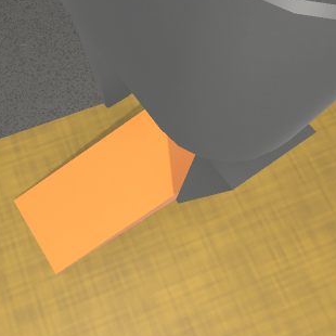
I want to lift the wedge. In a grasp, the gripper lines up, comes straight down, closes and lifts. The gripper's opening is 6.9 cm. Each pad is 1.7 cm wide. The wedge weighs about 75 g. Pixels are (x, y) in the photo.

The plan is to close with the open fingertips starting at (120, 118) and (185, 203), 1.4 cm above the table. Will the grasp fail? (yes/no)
no
